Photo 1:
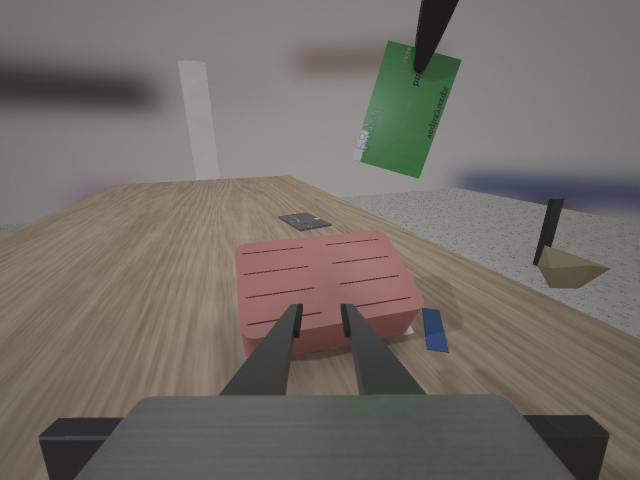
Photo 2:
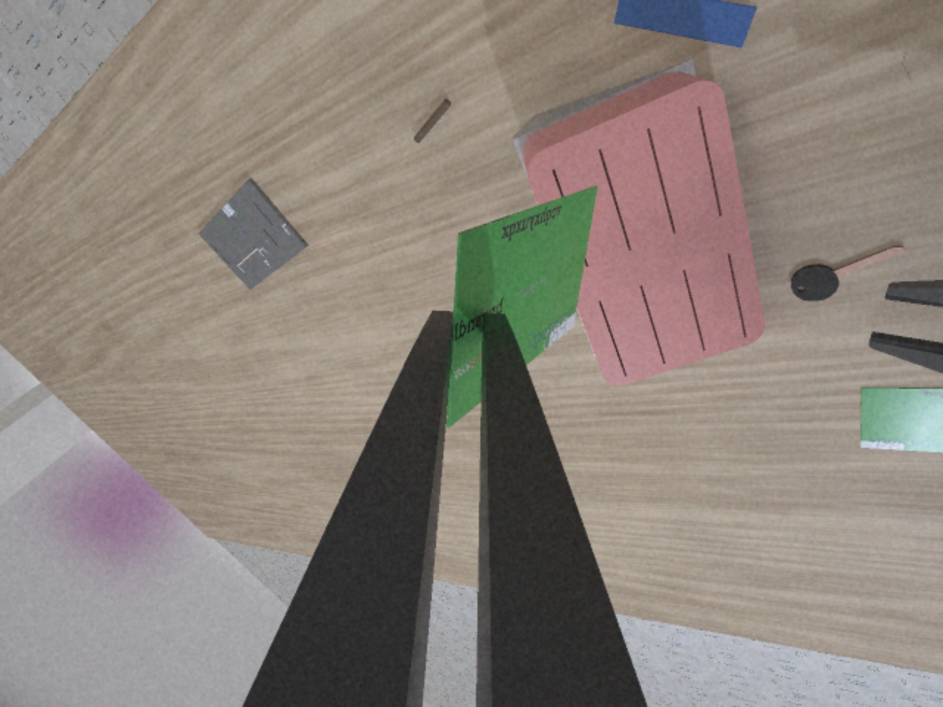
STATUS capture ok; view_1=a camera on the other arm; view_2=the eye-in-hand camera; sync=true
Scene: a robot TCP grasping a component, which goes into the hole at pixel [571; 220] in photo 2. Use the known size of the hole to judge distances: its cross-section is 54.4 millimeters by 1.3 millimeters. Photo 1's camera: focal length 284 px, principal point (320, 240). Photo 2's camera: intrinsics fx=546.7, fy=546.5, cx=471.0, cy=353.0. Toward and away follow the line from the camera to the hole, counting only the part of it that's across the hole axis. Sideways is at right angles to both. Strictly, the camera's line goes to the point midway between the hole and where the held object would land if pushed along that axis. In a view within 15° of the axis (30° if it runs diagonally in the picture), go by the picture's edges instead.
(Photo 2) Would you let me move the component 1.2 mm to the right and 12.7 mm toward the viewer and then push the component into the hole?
No. That move goes the wrong way. Tilt the component's rear end 25 deg to the right and 21 deg away from the viewer, pivoting on its tip. Roll it 26 deg anticlockwise, as seen from its rear end. Move the component 1.2 mm to the right and 12.7 mm away from the viewer. Then guide it straight in.
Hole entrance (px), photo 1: (353, 241)
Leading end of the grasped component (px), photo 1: (385, 169)
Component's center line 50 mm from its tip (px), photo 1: (407, 102)
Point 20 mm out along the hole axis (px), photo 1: (357, 226)
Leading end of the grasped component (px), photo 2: (584, 260)
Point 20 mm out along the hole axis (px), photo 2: (576, 234)
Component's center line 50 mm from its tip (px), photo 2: (520, 298)
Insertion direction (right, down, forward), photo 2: [0.02, -0.54, 0.84]
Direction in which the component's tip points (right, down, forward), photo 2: [0.54, -0.36, 0.76]
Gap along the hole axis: 77.3 mm
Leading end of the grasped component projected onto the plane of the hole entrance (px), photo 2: (559, 198)
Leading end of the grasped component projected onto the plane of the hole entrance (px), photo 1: (364, 239)
